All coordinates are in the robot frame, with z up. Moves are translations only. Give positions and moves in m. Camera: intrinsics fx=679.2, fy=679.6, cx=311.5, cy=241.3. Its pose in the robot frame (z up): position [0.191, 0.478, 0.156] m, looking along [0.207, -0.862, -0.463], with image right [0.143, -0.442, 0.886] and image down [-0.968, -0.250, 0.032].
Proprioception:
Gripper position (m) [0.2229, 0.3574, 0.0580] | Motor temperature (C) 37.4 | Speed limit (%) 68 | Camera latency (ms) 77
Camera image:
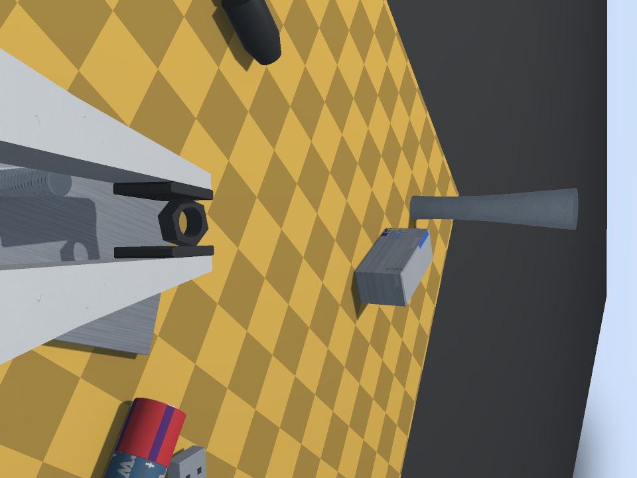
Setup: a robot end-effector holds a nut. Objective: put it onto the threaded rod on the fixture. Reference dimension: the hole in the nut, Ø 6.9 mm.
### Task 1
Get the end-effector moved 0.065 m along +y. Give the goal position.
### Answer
[0.2229, 0.4224, 0.0580]
